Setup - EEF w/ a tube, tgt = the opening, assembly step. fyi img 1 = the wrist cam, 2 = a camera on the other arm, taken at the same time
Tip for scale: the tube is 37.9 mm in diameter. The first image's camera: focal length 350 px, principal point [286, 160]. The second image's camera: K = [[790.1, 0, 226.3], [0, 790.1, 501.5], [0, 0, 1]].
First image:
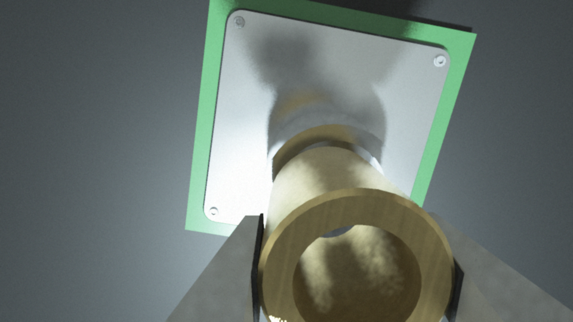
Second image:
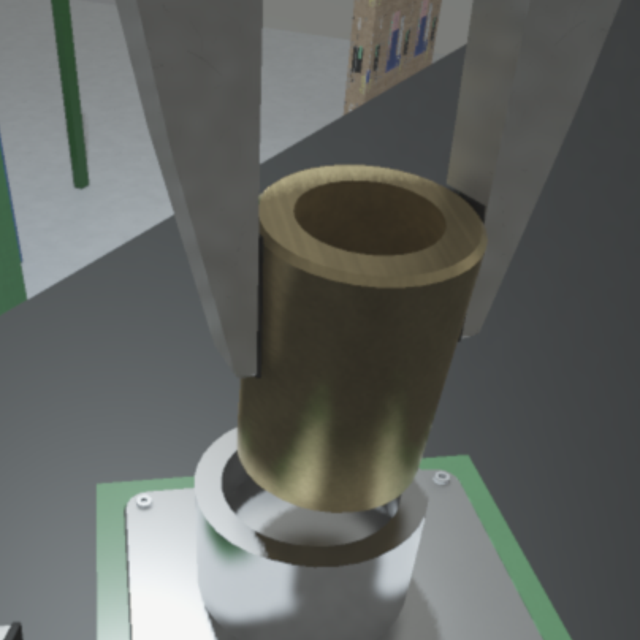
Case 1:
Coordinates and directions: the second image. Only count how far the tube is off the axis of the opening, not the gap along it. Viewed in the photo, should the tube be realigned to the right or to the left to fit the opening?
Left

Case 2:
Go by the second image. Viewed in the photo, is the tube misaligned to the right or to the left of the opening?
Right

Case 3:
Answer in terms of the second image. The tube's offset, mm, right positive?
2.8 mm

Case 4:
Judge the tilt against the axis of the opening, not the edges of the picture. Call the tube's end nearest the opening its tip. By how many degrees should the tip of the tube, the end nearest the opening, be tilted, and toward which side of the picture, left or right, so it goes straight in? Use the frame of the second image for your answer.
2.6° to the right

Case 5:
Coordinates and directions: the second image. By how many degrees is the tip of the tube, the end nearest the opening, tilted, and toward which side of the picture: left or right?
2.6° to the left

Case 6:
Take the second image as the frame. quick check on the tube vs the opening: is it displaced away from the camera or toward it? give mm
away from the camera, 1.0 mm

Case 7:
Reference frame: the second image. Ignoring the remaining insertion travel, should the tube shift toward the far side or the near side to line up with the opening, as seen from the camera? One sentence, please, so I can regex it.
It should shift toward the near side.

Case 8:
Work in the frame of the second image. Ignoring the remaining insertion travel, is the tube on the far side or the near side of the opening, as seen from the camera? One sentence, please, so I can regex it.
It is on the far side.

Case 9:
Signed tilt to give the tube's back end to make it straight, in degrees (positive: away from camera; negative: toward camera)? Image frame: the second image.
+4.9°
